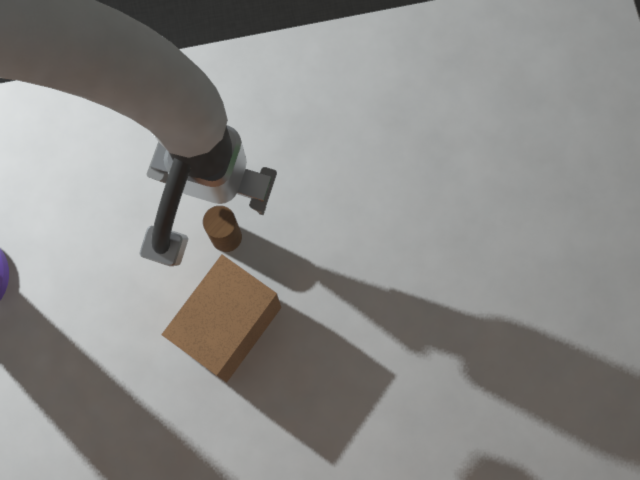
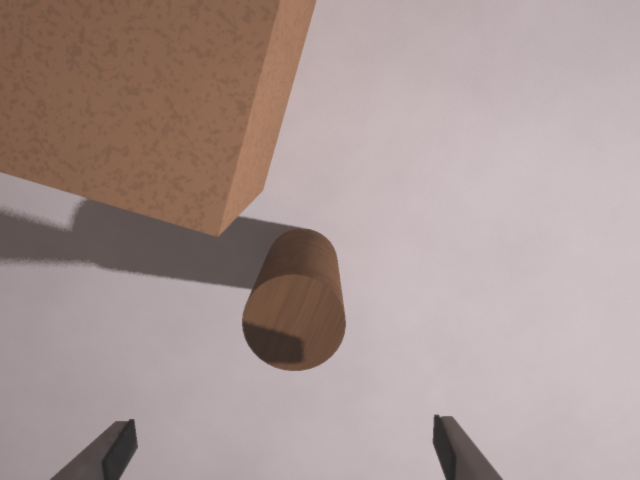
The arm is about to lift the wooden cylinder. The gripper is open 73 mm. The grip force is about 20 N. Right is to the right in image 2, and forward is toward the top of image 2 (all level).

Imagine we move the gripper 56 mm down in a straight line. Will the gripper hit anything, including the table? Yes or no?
No
